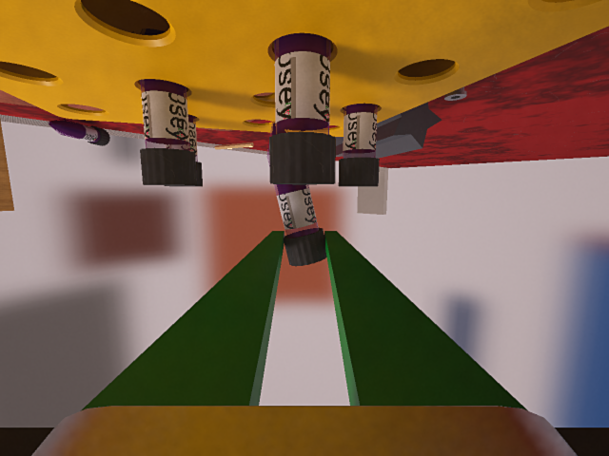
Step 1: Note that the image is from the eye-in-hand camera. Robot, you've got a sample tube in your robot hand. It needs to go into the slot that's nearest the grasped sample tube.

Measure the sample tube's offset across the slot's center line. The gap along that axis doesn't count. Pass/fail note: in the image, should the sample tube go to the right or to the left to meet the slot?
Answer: To the left

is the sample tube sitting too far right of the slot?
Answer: yes

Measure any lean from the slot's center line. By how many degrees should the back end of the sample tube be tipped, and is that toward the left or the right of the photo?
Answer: 13°, toward the left.

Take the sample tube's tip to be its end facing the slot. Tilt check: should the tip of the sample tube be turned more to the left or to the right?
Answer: right

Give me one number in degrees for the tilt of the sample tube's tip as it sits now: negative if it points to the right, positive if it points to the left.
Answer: +13°

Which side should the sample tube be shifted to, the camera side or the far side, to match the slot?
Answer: The camera side, 4 mm.

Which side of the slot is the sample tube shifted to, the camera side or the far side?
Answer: The far side, 4 mm.

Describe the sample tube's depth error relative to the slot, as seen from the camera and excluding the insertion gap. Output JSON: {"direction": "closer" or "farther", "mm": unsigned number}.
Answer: {"direction": "farther", "mm": 4}
